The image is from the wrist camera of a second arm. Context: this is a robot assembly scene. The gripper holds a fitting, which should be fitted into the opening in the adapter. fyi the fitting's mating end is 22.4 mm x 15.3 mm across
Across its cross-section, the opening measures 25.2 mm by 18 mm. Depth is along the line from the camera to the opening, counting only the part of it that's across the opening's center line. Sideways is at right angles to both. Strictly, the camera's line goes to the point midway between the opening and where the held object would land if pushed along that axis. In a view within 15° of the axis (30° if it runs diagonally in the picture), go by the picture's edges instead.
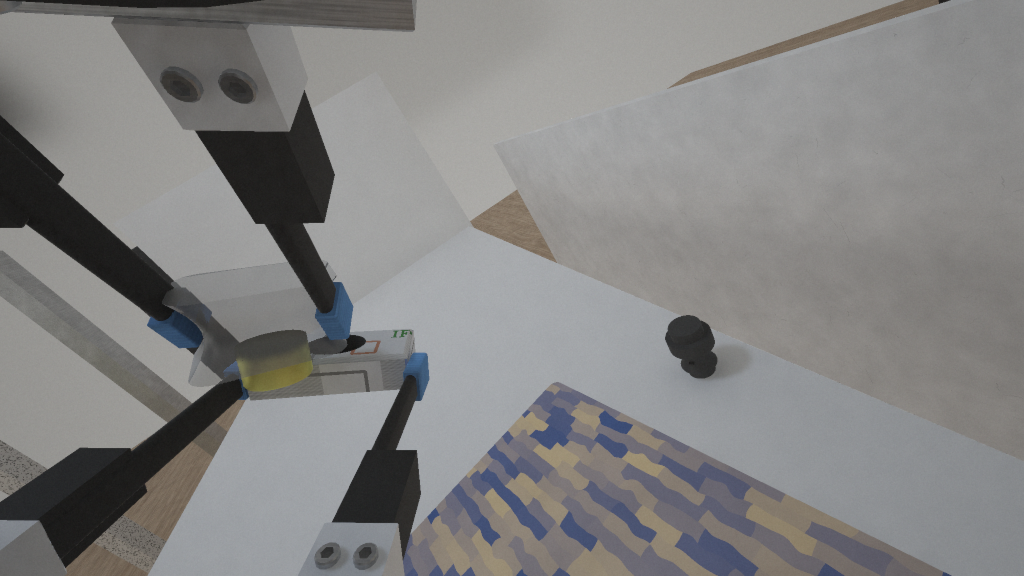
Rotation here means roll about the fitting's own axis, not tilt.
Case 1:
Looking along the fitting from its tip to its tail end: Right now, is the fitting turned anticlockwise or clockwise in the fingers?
Clockwise
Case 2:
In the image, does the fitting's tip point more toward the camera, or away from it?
Away
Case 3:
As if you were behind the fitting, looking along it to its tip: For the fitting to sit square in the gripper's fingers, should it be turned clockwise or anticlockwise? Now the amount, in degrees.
Clockwise, 25°
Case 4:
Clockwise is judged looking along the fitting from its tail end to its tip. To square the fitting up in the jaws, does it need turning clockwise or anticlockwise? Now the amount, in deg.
Clockwise, 25°
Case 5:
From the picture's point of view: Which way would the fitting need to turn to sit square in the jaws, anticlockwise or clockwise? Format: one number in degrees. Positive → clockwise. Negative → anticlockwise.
25
